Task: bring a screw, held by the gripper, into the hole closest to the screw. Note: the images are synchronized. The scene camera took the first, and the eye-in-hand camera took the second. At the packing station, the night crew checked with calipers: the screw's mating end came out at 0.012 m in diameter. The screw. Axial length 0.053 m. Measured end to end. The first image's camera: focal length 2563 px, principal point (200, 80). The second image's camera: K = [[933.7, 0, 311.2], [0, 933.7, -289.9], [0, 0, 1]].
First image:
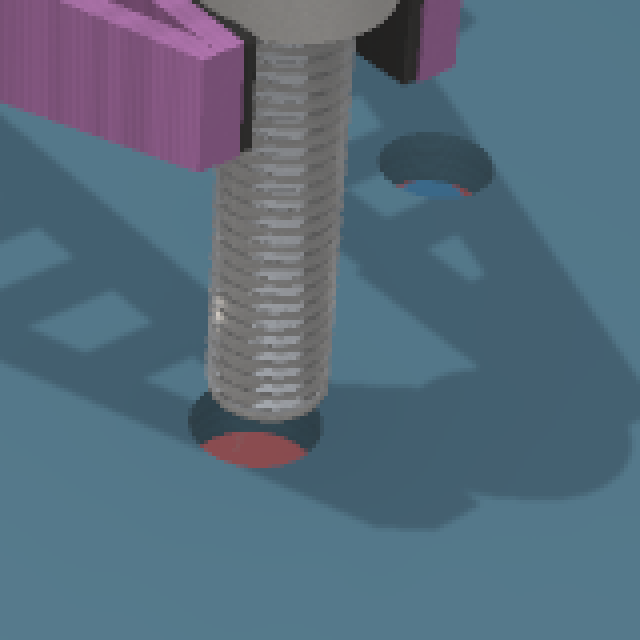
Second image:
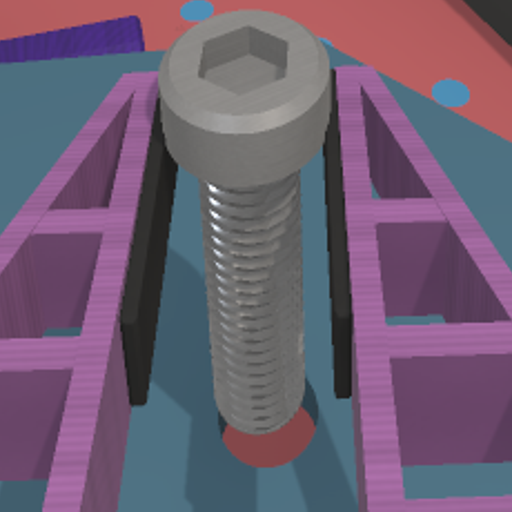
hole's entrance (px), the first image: (255, 422)
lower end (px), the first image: (266, 384)
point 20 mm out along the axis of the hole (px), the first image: (265, 256)
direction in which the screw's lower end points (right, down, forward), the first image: [-0.03, 0.84, 0.54]
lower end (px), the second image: (259, 388)
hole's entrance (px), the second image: (268, 412)
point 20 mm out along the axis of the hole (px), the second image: (263, 302)
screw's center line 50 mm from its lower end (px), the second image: (244, 77)
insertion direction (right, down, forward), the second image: [0.01, 0.94, 0.35]
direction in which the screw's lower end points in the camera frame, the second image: [0.01, 0.94, 0.35]
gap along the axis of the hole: 4.4 mm
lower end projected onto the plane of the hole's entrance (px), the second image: (260, 411)
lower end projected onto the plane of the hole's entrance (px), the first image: (264, 419)

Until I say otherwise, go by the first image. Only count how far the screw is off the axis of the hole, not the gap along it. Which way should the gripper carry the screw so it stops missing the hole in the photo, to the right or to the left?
It should carry it to the left.

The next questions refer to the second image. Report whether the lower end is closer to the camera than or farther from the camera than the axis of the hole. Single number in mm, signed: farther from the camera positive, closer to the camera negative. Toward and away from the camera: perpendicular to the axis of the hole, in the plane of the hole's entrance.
0.3
